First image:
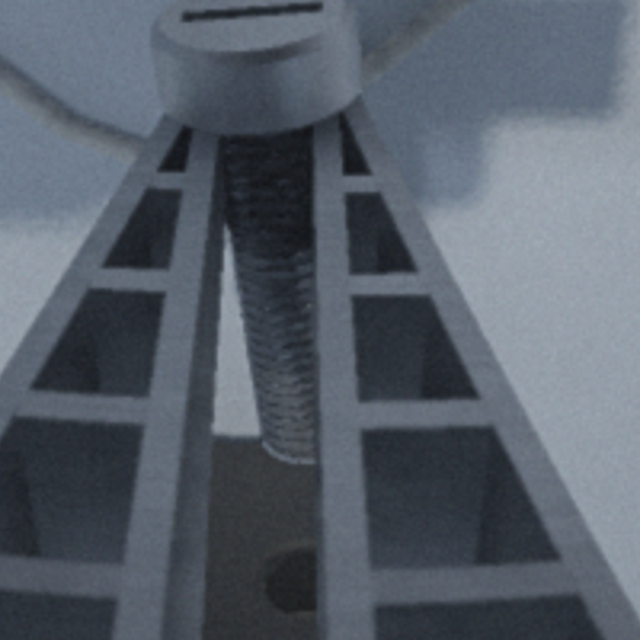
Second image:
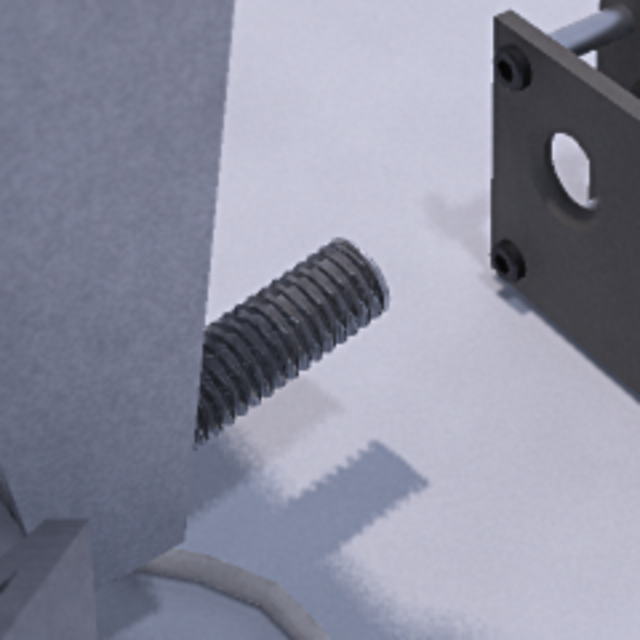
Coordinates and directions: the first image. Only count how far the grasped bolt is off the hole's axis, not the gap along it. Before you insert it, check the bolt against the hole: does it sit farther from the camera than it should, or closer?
Closer

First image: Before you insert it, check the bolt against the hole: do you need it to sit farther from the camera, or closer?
Farther

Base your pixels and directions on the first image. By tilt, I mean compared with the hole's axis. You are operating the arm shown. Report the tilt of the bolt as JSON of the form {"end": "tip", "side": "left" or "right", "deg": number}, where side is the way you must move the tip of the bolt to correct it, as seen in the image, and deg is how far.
{"end": "tip", "side": "left", "deg": 6}

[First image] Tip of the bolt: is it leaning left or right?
Right.

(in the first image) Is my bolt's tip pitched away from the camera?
No.

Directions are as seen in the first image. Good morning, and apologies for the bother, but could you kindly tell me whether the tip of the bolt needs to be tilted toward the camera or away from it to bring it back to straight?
Away
